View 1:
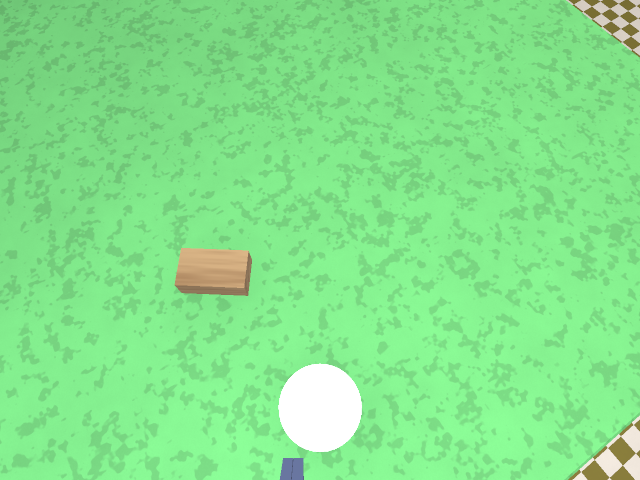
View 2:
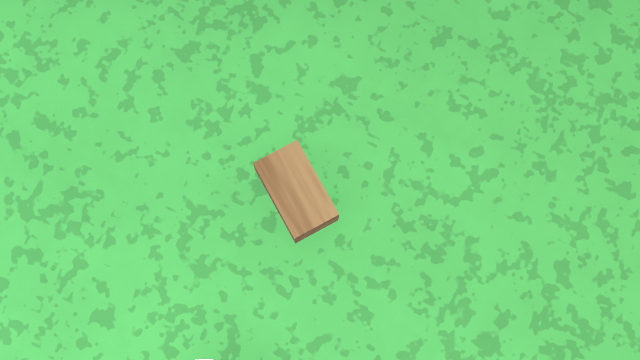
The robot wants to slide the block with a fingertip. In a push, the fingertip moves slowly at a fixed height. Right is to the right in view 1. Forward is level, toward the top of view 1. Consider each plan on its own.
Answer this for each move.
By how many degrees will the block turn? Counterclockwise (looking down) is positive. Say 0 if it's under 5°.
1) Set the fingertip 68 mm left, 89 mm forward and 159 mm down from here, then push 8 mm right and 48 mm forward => 46
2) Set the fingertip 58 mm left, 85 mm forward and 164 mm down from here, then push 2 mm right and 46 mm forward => 36
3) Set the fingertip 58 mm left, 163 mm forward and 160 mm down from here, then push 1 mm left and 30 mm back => -43
